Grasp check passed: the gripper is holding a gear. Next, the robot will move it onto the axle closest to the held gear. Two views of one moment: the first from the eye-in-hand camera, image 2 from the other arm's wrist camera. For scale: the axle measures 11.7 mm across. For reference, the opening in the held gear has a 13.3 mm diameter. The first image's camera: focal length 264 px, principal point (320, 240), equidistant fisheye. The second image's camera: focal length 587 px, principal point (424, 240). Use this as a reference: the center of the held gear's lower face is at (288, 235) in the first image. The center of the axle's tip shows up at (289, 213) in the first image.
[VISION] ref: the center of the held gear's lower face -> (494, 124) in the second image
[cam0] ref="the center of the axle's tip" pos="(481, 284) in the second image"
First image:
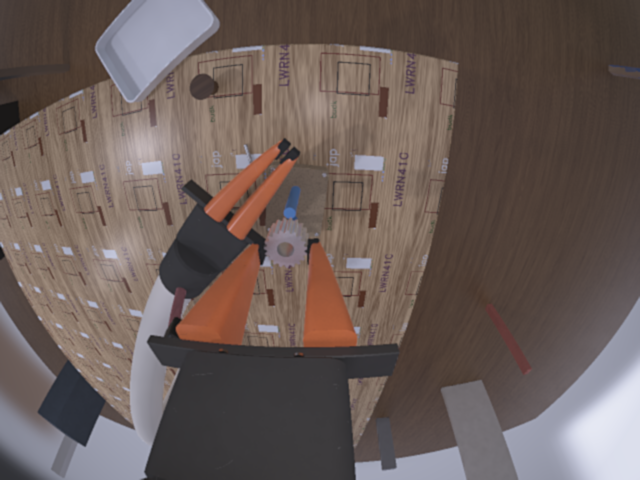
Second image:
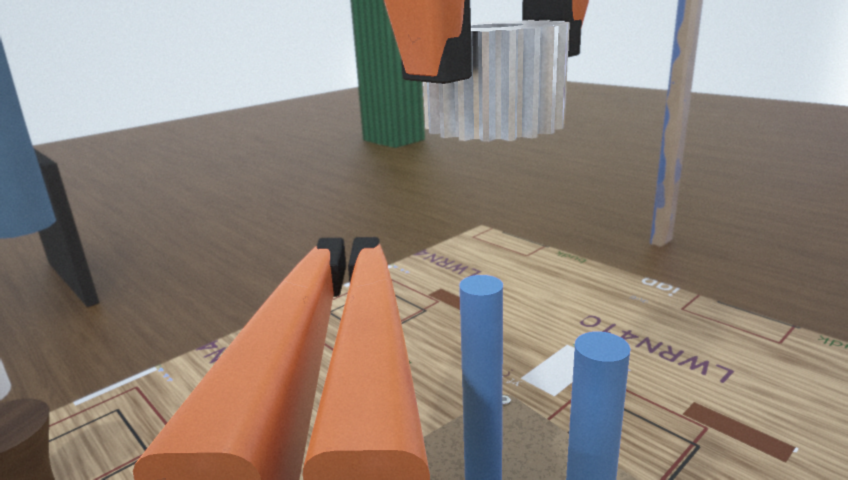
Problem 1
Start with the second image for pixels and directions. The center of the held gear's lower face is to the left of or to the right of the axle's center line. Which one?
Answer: Right
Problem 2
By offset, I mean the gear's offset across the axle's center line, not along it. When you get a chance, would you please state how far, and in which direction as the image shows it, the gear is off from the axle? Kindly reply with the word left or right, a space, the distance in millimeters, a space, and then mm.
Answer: right 3.5 mm
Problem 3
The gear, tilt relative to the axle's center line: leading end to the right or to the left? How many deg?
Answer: 0.0°
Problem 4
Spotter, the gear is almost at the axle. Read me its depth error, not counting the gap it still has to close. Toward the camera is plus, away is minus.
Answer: -1.4 mm
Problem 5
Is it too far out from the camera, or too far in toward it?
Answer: Too far out from the camera, 1.4 mm.
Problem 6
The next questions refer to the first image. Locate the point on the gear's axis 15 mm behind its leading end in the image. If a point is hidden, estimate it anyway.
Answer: (286, 244)
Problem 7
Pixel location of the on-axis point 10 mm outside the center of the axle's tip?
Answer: (288, 217)
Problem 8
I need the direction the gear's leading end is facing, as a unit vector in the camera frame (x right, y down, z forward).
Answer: [0.00, -0.49, 0.87]
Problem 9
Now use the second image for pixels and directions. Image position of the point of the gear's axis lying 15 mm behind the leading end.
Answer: (494, 60)
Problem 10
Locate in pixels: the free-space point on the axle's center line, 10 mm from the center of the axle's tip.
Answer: (480, 250)
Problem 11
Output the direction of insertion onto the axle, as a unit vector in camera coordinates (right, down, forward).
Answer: [0.05, 0.92, 0.40]
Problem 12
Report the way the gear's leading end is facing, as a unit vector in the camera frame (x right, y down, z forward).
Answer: [0.05, 0.92, 0.40]
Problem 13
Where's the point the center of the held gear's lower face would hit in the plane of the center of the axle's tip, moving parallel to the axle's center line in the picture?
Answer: (494, 282)
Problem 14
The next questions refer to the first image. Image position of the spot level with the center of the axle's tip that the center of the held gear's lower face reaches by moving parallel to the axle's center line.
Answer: (293, 214)
